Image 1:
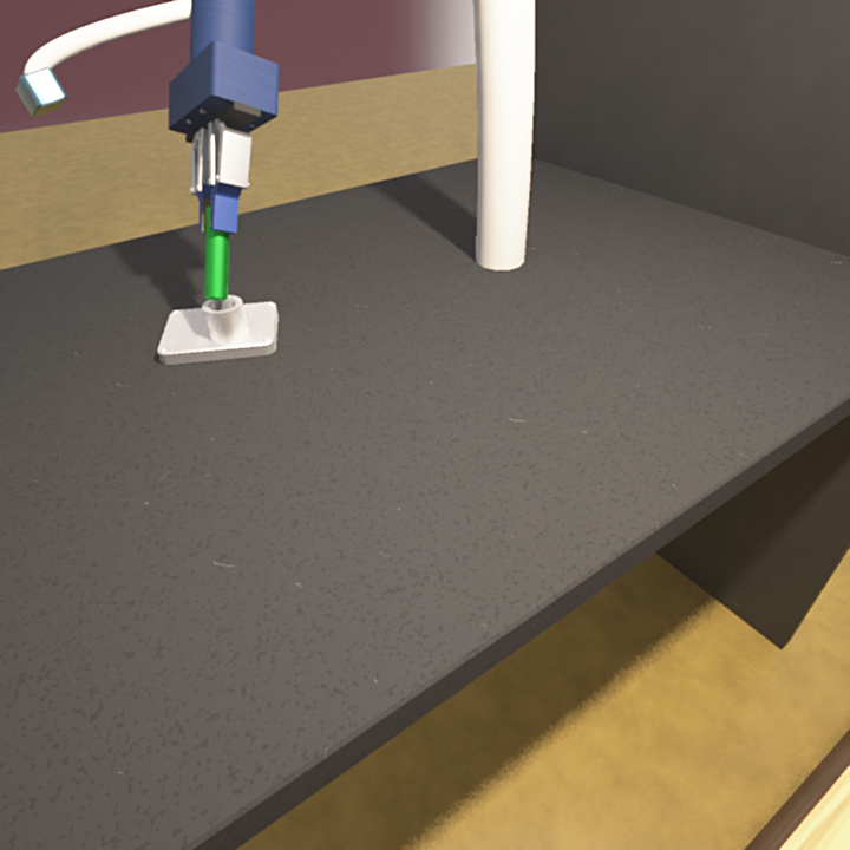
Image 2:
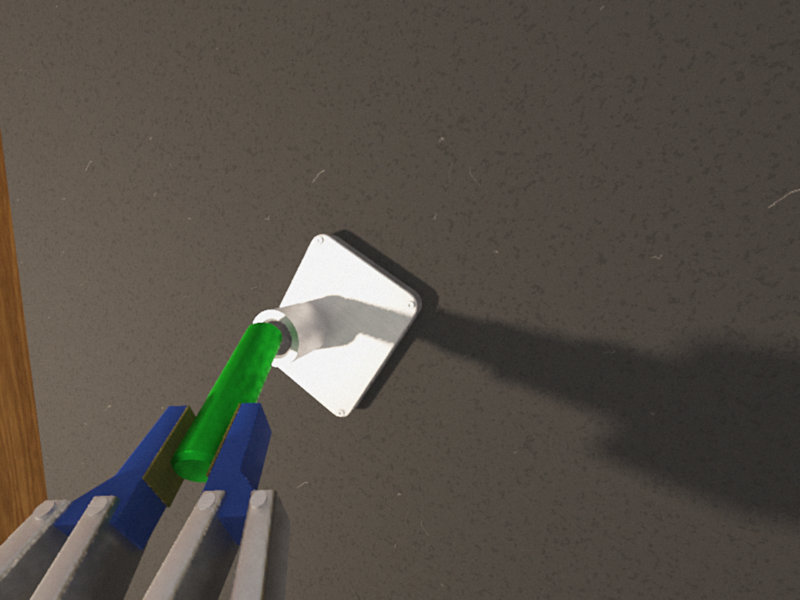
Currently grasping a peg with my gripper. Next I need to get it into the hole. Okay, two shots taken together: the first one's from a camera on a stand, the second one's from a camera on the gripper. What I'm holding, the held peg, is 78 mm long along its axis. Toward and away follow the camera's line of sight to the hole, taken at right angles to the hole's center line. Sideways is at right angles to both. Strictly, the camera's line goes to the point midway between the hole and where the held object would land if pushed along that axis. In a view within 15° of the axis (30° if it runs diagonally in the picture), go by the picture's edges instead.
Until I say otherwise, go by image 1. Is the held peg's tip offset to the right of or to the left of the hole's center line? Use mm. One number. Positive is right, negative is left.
-4.4
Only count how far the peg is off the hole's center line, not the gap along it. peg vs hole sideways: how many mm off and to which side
4.4 mm, left
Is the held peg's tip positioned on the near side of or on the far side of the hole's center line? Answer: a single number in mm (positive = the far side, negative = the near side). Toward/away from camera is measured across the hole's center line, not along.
-2.1
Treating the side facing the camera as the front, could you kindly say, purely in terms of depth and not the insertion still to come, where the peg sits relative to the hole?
In front of it
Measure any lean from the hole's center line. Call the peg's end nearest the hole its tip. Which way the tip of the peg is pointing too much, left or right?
It points too much to the left.
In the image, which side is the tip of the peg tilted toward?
Left
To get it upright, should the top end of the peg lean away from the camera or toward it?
toward
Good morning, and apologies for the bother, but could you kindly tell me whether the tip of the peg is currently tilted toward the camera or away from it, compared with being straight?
Toward
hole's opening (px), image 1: (222, 304)
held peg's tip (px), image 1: (215, 299)
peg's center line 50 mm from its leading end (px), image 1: (217, 241)
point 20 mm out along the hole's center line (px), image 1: (217, 283)
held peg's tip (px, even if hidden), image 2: (265, 333)
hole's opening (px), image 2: (274, 338)
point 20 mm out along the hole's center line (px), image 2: (247, 348)
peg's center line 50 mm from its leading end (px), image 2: (229, 406)
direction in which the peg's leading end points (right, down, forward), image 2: [-0.04, -0.55, 0.84]
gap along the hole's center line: 6.1 mm
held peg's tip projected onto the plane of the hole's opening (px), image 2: (273, 330)
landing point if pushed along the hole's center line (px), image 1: (217, 306)
